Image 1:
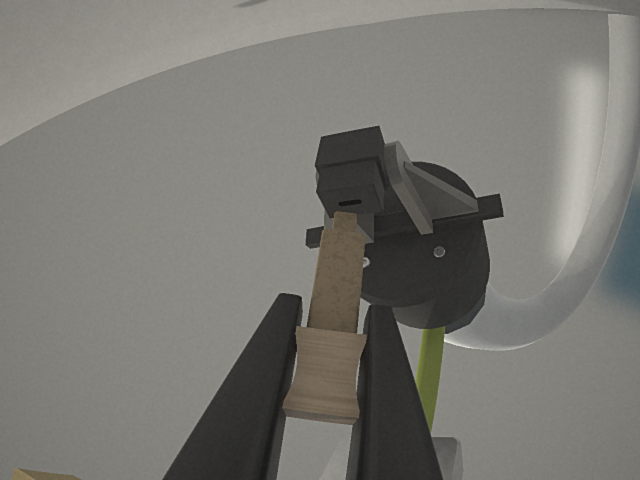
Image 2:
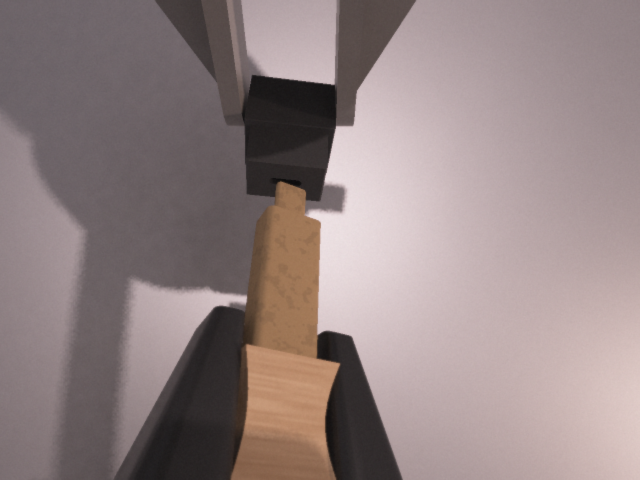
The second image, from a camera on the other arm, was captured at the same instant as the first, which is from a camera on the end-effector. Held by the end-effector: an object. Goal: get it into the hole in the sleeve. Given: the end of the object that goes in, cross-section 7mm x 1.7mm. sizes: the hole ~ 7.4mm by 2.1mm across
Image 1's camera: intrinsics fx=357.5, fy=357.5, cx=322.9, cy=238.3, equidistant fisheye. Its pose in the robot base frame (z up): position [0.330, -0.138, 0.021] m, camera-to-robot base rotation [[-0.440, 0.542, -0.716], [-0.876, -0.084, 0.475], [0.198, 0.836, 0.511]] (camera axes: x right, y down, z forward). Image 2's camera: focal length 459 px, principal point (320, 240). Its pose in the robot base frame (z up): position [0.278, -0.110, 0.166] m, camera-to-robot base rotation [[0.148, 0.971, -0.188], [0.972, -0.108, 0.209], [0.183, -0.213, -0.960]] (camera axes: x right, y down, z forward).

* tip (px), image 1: (346, 214)
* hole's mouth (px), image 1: (350, 202)
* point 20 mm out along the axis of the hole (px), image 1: (343, 258)
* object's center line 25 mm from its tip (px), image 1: (337, 288)
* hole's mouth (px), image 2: (285, 182)
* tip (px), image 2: (291, 187)
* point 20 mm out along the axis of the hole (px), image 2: (278, 258)
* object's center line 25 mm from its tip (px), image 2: (283, 289)
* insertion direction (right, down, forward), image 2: [0.03, -0.83, 0.55]
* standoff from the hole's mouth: 2.8 mm
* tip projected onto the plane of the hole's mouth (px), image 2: (292, 178)
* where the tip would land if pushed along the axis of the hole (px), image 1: (347, 207)
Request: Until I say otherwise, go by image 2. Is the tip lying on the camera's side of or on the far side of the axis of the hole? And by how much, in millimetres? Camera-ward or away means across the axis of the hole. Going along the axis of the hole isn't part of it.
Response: 1.6 mm to the camera's side
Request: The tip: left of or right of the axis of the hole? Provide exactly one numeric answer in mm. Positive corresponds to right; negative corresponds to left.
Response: 1.5
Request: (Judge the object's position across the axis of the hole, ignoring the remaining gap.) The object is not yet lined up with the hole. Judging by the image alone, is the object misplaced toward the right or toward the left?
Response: Toward the right
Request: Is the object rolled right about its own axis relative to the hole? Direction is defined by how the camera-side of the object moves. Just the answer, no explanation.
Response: yes
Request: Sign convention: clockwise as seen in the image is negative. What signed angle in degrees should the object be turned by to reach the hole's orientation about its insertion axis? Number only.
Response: 21
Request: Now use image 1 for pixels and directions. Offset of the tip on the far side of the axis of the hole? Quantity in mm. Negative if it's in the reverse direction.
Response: 2.1
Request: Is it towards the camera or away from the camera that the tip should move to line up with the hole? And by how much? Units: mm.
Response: 2.1 mm towards
